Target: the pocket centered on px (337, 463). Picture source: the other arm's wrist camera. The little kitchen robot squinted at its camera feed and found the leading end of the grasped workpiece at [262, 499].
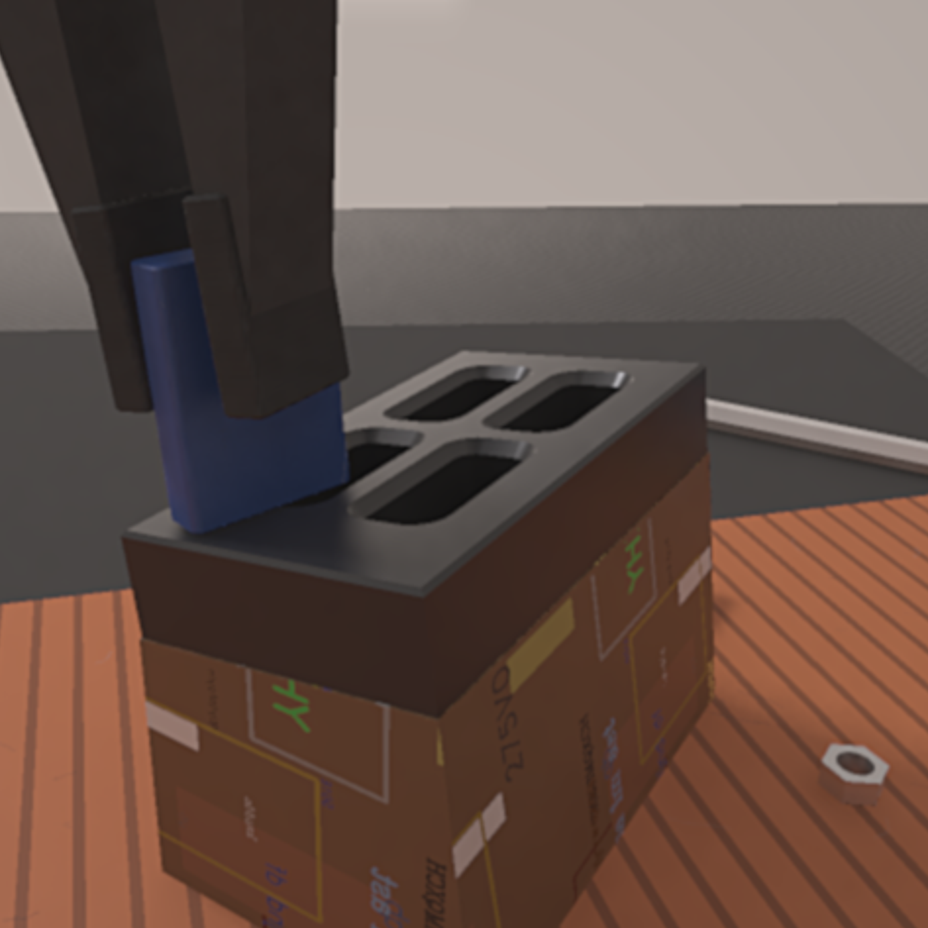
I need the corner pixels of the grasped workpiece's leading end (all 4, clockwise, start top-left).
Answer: [168, 519], [322, 466], [353, 480], [195, 536]

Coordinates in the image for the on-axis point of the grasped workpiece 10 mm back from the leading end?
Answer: [254, 433]

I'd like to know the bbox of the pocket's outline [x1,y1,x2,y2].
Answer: [254, 431, 412, 501]

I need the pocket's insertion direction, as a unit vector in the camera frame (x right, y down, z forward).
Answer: [0.12, 0.94, 0.33]

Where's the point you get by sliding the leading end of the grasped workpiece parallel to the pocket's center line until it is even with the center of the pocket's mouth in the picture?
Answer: [263, 502]

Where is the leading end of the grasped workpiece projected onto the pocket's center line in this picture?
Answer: [336, 460]

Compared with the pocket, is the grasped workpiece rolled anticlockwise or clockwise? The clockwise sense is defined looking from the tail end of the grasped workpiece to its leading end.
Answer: clockwise

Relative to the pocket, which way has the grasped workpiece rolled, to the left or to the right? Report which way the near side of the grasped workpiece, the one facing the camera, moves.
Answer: left

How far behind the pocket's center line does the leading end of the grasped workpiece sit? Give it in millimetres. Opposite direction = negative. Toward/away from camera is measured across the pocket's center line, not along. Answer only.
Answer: -12

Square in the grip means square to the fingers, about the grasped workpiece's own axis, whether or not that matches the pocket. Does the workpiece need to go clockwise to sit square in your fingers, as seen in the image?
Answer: No

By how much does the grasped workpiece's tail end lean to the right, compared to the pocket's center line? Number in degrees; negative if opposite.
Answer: 2

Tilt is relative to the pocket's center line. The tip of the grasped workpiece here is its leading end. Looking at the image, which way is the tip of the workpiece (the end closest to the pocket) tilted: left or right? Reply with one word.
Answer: left

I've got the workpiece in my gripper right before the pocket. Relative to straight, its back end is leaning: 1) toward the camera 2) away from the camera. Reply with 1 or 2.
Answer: 1
